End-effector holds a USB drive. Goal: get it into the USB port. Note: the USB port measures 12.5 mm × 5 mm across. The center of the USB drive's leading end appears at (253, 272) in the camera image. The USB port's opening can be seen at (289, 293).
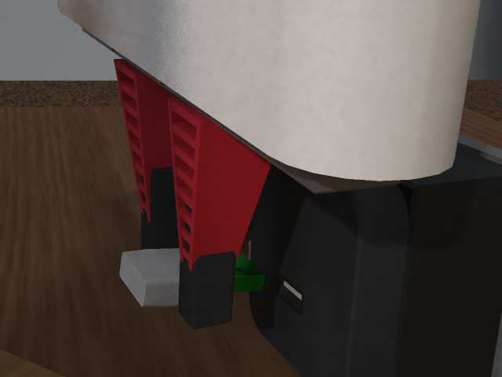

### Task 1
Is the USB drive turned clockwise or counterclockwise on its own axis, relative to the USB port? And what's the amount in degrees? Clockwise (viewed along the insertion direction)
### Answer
Clockwise, 3°
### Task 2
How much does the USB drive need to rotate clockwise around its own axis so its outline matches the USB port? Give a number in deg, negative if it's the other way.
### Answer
-3
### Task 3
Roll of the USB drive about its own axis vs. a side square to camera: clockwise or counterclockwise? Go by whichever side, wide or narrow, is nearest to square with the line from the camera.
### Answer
Clockwise
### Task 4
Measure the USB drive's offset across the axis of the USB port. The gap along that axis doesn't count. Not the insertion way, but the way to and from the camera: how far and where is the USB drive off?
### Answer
3.3 mm too close to the camera
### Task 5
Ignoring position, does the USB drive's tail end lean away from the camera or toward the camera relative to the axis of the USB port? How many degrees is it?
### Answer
Toward, 5°
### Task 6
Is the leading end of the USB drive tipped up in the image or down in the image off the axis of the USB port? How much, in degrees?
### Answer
Down, 5°
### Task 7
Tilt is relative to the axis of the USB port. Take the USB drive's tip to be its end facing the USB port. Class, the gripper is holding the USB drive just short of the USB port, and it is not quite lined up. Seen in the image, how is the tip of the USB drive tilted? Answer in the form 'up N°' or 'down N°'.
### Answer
down 5°
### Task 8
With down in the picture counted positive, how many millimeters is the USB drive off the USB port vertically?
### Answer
-7.0 mm
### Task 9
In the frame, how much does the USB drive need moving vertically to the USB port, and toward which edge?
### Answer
7.0 mm, toward the bottom edge
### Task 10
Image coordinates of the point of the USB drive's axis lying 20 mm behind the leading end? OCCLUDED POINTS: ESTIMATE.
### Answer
(181, 275)
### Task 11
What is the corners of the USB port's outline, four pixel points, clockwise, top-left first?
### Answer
(279, 275), (301, 295), (300, 312), (278, 292)
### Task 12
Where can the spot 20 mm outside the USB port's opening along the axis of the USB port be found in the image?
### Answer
(220, 305)
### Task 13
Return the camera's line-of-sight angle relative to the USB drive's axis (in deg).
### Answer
60°
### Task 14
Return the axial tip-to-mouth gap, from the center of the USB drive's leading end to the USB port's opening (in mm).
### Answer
11.0 mm
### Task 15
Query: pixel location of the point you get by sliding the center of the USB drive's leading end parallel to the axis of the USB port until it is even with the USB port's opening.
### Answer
(290, 266)
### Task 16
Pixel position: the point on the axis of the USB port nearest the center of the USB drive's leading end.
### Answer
(252, 300)
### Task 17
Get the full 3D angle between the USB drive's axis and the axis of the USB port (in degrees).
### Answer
7°
